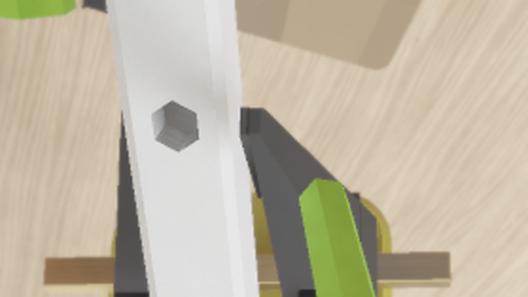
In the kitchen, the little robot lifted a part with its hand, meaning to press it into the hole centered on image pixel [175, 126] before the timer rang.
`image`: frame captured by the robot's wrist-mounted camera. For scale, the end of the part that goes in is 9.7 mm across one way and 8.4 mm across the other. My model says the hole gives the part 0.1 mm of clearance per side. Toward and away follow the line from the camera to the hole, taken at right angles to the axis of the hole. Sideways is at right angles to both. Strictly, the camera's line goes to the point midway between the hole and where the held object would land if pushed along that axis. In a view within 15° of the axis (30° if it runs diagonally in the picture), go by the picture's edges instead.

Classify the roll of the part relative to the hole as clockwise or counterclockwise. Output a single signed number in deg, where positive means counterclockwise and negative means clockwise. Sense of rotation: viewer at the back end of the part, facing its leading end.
17.4
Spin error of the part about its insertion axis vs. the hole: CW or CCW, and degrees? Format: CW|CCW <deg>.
CCW 17.4
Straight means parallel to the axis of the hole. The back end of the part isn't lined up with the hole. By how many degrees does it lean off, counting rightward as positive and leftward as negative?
+9.0°
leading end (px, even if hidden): [323, 199]
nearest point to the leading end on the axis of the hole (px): [166, 140]
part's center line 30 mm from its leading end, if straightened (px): [315, 264]
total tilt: 9.1 degrees
